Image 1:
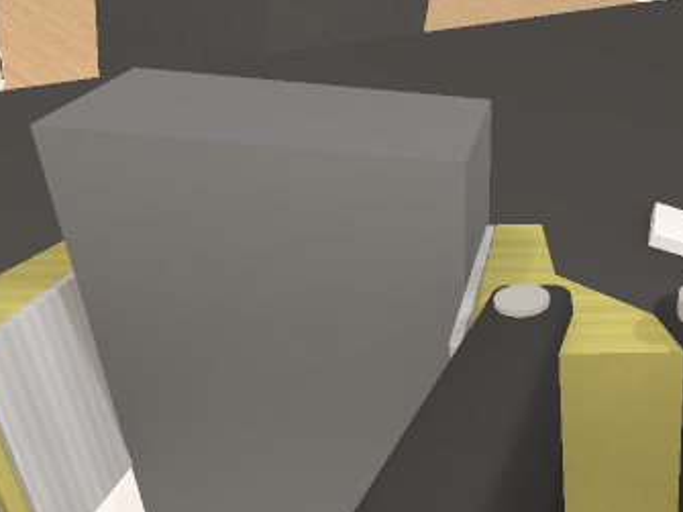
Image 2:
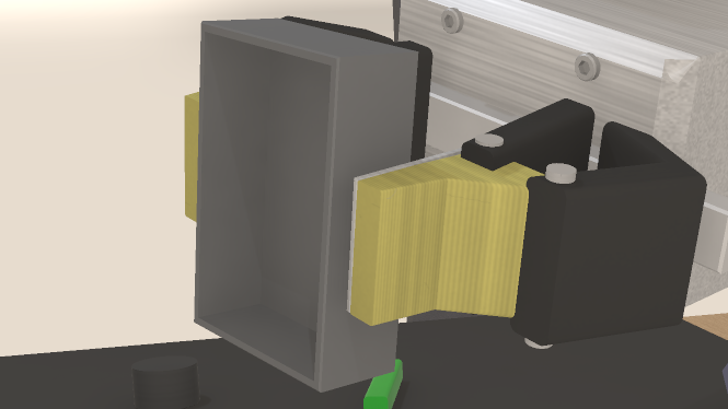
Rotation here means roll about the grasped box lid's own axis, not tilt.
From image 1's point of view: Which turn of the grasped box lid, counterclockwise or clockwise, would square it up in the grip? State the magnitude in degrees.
counterclockwise, 6°

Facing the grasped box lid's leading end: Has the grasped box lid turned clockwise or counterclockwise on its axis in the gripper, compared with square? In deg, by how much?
counterclockwise, 6°

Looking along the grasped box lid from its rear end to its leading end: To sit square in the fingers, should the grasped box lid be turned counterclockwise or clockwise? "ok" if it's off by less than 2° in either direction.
counterclockwise
